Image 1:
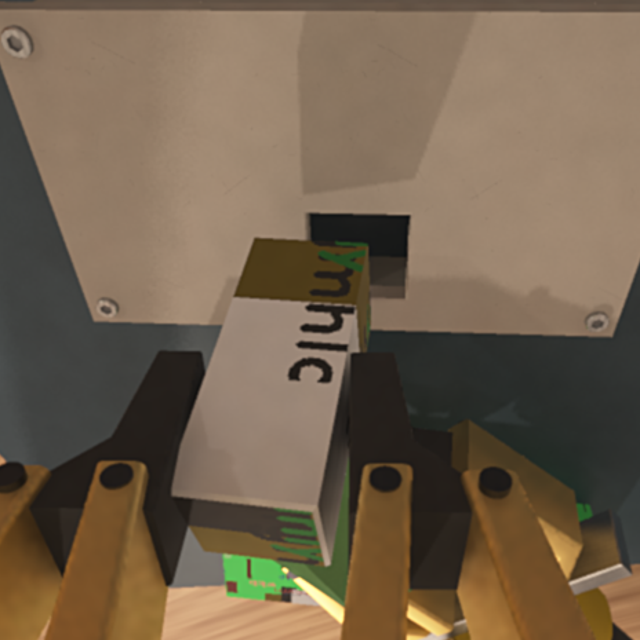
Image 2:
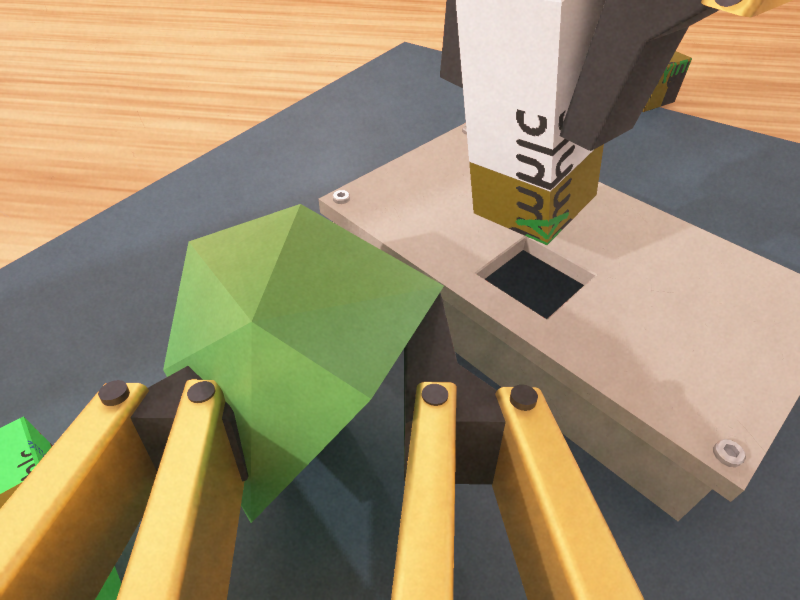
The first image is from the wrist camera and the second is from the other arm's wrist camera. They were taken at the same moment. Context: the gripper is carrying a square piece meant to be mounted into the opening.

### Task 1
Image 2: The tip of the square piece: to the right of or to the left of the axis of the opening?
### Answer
Left
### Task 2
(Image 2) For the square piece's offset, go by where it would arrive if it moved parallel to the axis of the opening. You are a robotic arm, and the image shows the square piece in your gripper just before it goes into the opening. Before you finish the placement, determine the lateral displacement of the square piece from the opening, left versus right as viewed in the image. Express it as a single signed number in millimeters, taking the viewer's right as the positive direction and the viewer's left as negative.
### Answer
-5.0 mm
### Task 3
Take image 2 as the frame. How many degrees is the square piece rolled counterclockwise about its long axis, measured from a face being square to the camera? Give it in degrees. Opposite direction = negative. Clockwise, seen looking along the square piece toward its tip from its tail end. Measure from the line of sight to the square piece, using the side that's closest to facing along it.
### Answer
-33
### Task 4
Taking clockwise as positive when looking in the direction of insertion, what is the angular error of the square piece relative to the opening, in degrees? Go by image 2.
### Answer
-2°
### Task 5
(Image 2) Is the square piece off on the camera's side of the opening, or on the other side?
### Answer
the other side
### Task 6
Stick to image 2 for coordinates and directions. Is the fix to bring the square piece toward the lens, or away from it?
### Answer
Toward the lens, 8.5 mm.
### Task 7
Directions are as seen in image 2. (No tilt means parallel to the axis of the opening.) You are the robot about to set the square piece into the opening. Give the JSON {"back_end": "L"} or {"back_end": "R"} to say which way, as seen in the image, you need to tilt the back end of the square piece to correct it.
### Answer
{"back_end": "R"}
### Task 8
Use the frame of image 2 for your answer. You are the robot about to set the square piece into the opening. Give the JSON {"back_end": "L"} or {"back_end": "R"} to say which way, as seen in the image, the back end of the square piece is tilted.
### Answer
{"back_end": "L"}
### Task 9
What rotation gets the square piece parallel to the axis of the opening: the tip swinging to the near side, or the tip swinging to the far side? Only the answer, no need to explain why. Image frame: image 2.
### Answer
Near side
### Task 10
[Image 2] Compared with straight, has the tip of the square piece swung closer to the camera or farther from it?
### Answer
farther
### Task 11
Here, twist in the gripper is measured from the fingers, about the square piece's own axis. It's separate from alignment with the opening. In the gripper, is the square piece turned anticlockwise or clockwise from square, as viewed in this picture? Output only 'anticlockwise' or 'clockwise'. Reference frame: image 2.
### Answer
anticlockwise
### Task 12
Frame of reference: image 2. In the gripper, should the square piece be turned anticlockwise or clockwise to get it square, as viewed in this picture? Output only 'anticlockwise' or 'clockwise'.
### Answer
clockwise
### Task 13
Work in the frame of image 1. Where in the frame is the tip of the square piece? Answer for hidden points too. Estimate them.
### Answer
(316, 279)
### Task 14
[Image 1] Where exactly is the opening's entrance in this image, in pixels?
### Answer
(358, 258)
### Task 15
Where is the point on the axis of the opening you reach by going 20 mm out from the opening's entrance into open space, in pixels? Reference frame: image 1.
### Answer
(353, 310)
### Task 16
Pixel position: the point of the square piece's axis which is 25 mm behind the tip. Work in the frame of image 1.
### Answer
(294, 369)
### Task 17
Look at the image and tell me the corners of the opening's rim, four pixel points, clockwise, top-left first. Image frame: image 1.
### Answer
(305, 213), (411, 215), (405, 299), (311, 297)
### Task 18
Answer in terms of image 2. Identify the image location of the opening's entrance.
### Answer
(535, 273)
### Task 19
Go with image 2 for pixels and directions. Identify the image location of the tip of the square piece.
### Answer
(534, 206)
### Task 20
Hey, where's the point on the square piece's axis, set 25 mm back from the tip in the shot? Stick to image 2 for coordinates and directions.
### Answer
(536, 125)
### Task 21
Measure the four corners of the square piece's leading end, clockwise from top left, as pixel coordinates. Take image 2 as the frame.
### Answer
(477, 214), (523, 173), (592, 197), (546, 244)
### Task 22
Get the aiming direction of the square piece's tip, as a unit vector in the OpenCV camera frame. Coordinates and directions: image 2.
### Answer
[0.18, 0.65, 0.74]
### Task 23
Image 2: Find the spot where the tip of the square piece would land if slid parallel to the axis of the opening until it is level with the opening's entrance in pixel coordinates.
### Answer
(523, 251)
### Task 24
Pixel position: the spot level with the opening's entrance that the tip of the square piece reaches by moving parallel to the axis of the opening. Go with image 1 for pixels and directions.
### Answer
(323, 239)
